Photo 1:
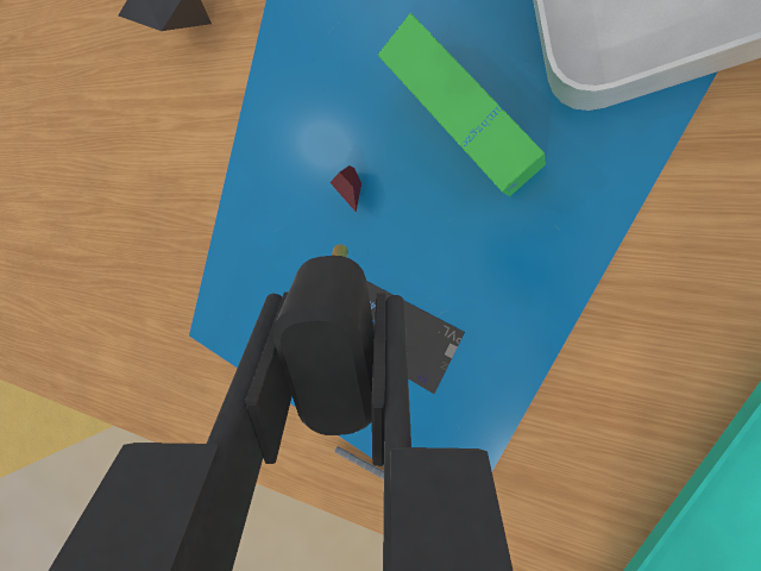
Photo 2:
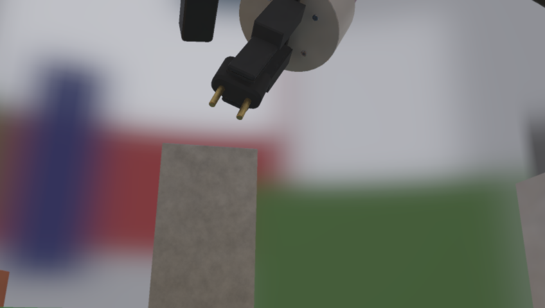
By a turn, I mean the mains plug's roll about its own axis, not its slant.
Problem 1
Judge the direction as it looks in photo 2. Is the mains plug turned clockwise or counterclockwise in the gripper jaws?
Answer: clockwise
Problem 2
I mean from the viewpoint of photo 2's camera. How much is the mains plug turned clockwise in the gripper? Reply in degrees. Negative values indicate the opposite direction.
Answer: 7
